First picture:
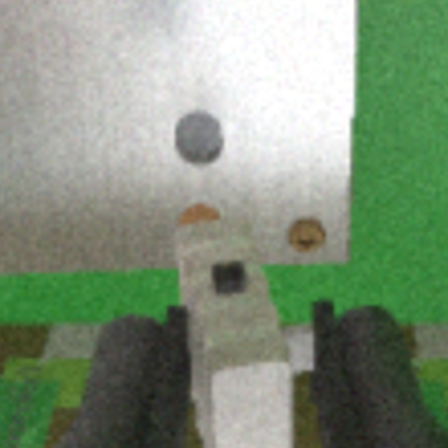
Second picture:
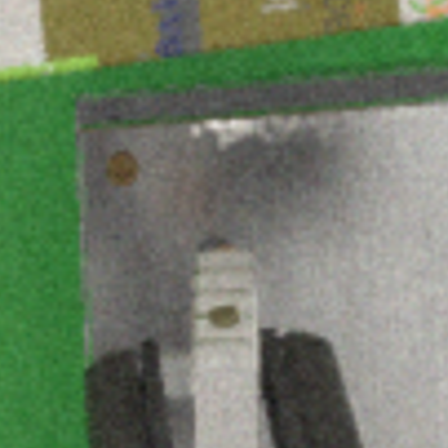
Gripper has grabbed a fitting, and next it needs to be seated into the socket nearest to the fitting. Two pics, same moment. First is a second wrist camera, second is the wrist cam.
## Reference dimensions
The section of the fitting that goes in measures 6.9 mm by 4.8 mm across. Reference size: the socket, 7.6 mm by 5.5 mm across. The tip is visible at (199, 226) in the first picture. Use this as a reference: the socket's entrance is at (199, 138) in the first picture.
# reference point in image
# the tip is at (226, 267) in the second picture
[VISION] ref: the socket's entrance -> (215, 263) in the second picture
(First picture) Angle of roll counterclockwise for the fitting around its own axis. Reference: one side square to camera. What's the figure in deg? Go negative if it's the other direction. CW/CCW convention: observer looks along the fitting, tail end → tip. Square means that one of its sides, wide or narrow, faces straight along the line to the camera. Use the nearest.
-9
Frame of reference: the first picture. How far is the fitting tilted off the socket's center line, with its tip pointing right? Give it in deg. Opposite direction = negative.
-9
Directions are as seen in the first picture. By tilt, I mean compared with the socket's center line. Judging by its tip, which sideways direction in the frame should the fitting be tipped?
Right
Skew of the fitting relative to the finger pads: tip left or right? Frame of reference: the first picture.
Left
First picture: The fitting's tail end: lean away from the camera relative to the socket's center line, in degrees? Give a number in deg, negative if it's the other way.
-6
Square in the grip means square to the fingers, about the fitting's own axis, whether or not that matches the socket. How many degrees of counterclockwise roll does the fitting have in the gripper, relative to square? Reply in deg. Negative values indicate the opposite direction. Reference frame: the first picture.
0
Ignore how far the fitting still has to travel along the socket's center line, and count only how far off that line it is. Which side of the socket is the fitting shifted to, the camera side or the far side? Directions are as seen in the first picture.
The far side, 4.2 mm.
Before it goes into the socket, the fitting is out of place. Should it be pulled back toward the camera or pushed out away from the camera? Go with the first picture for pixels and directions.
Pulled back
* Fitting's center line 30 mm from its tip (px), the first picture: (246, 411)
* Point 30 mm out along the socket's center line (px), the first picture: (193, 320)
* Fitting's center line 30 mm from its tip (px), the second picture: (227, 416)
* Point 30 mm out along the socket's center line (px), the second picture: (255, 375)
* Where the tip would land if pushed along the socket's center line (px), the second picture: (214, 233)
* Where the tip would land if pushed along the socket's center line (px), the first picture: (200, 168)
